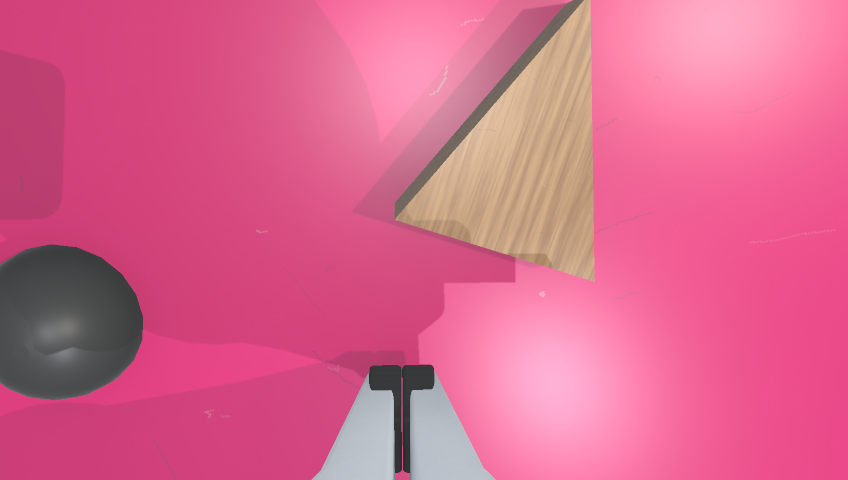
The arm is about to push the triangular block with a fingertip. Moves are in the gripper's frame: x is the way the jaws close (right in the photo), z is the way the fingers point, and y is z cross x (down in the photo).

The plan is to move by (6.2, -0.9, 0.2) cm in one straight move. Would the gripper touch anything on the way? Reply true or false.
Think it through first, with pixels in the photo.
Path of the gripper's tip: (401, 389) to (671, 349)
Height above the table: 1.1 cm to 1.1 cm
Nothing is in the way.
Answer: false

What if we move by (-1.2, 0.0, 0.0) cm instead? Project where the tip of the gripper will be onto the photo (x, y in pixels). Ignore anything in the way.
(348, 390)

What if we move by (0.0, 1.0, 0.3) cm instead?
(402, 417)
